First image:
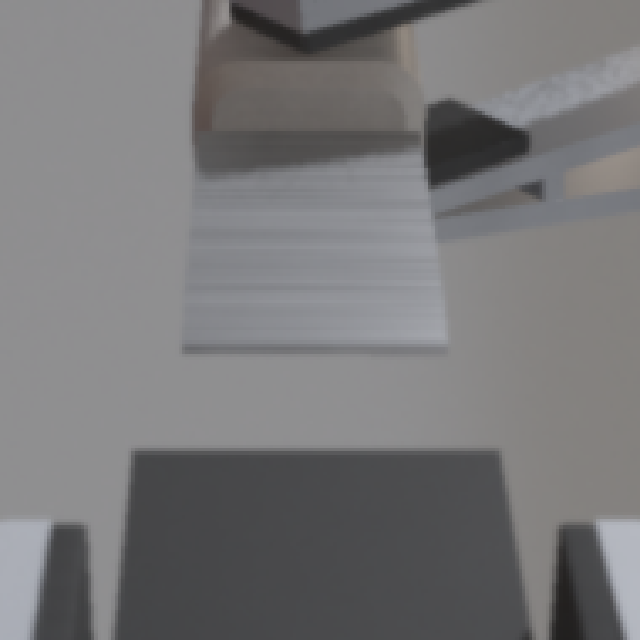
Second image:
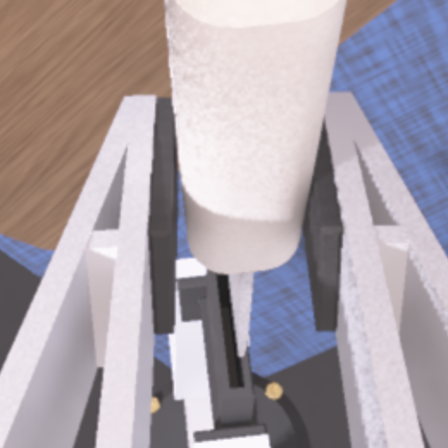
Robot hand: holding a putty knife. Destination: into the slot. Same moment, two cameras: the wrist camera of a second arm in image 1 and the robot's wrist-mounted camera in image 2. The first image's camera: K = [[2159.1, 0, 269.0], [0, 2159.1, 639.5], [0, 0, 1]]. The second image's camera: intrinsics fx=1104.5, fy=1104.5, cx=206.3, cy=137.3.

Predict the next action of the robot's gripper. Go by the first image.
It's lined up and straight, so slide it straight in.
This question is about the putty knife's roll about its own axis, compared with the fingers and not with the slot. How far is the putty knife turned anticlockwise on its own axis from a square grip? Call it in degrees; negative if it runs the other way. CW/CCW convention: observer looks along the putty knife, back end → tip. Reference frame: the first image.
6
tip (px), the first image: [314, 350]
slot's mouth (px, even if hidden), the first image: [315, 483]
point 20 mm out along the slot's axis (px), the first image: [310, 354]
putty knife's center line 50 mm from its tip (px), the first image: [308, 117]
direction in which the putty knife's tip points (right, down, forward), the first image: [0.00, 0.57, -0.82]
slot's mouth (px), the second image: [229, 326]
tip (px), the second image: [233, 293]
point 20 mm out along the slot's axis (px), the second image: [231, 294]
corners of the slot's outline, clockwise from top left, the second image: [215, 268], [229, 267], [245, 387], [229, 389]
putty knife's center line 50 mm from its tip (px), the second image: [237, 176]
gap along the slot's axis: 21 mm
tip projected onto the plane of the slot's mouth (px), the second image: [231, 328]
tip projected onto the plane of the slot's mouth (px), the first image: [320, 487]
